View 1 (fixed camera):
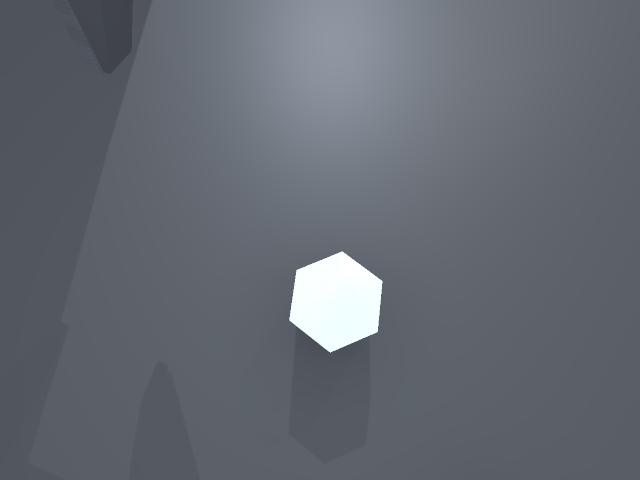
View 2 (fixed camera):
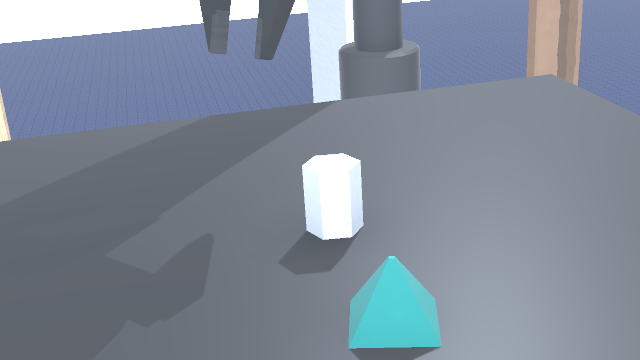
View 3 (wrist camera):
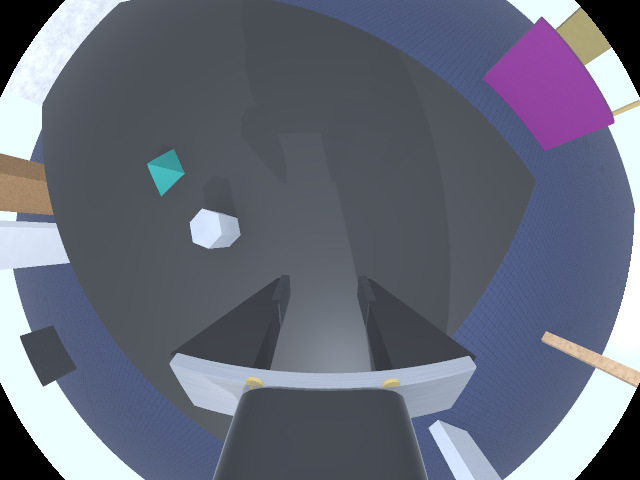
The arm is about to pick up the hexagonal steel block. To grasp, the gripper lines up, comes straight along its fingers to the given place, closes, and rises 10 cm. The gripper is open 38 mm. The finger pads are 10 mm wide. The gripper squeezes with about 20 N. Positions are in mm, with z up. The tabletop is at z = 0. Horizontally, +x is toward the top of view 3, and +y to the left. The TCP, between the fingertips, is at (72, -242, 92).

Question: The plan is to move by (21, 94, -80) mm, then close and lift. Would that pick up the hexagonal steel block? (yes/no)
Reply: no
